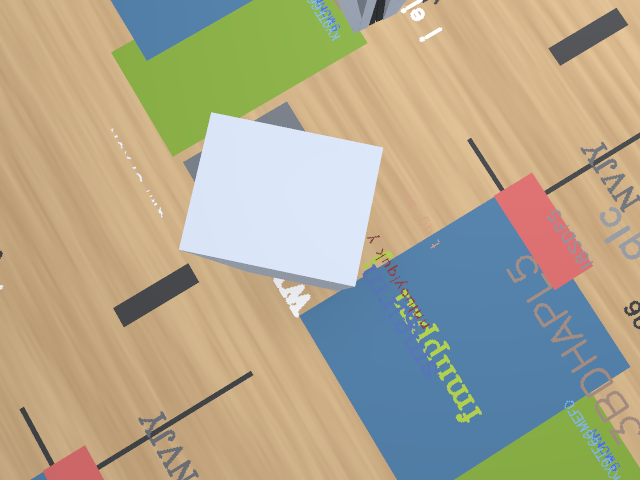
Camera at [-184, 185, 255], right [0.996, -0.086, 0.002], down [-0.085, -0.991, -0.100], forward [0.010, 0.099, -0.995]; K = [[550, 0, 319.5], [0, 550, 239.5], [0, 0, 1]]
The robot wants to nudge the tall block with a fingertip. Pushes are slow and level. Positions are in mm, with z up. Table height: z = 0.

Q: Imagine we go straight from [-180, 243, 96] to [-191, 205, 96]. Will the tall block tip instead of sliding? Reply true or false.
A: true
